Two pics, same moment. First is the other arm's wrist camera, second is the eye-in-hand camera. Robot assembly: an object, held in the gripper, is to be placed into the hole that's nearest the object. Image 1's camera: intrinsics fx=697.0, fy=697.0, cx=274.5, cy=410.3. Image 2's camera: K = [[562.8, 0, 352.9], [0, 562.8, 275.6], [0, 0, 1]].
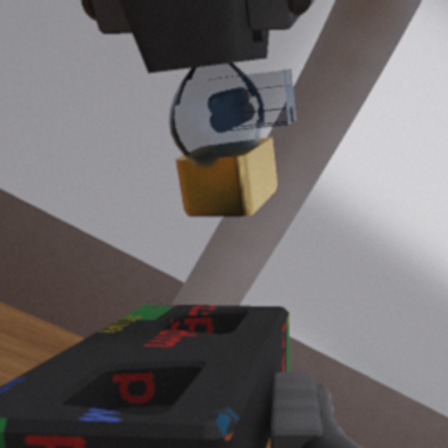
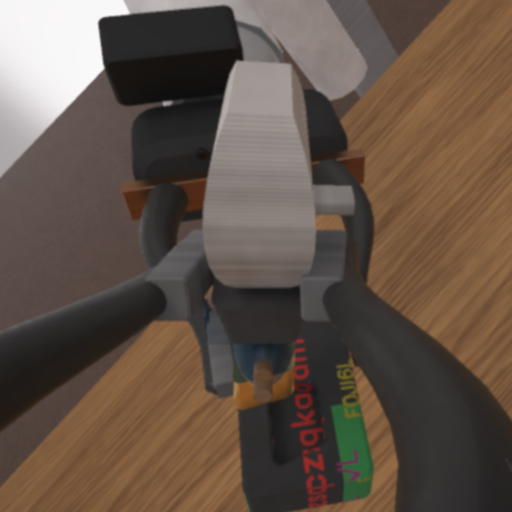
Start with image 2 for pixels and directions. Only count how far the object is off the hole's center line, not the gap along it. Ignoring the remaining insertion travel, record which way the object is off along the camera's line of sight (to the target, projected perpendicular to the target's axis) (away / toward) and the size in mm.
Away, 2.0 mm

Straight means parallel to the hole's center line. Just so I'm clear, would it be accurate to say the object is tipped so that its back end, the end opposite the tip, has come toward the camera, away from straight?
No

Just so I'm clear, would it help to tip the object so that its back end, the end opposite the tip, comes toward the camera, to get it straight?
Yes

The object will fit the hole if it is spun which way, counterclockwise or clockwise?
counterclockwise

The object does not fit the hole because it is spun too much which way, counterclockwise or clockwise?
clockwise

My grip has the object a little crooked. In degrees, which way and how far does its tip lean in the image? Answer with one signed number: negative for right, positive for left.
6°

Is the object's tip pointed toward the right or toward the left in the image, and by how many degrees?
Toward the left, 6°

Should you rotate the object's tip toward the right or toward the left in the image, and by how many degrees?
Toward the right, 6°

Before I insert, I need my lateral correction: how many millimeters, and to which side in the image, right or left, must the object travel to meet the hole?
6.2 mm, right

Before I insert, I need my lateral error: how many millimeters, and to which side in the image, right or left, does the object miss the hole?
6.2 mm, left
